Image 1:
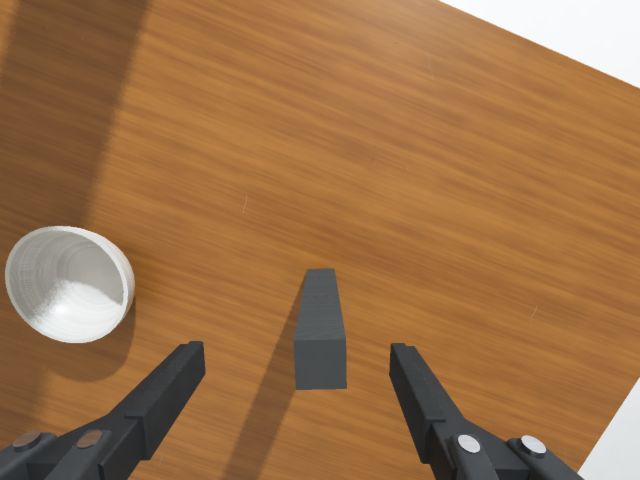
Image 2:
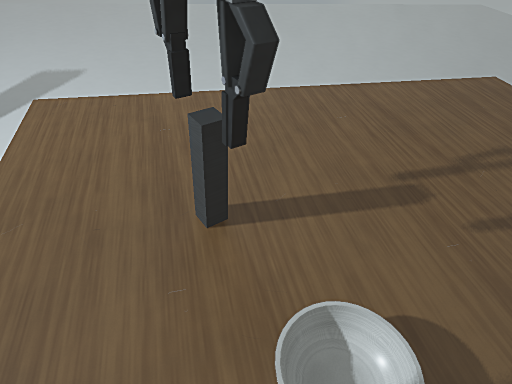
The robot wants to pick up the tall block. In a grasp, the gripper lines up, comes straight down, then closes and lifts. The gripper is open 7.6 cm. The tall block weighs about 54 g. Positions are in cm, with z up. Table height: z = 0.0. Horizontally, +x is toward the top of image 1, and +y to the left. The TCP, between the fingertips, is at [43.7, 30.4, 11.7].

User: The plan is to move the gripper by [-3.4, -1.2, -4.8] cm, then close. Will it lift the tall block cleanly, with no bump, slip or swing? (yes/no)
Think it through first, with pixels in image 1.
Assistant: Open fingertips: [262, 361] and [387, 362]
Their height above the table: 6.9 cm
Way in: clear.
Between the pads: nothing. They close 0.9 cm to the side of it.
Answer: no

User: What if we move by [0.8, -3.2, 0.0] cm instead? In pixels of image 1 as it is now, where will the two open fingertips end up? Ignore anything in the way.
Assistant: [282, 339] and [470, 341]

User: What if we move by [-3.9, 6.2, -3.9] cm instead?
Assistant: [131, 377] and [262, 379]

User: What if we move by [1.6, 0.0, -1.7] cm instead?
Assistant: [218, 304] and [382, 305]

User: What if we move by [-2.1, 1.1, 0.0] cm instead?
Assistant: [182, 403] and [360, 405]

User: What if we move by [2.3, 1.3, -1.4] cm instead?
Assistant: [185, 291] and [354, 293]

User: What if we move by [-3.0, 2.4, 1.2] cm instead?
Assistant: [137, 444] and [332, 446]

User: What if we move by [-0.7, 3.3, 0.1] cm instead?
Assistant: [126, 373] and [310, 375]

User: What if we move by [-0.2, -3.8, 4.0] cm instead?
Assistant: [284, 456] and [572, 460]
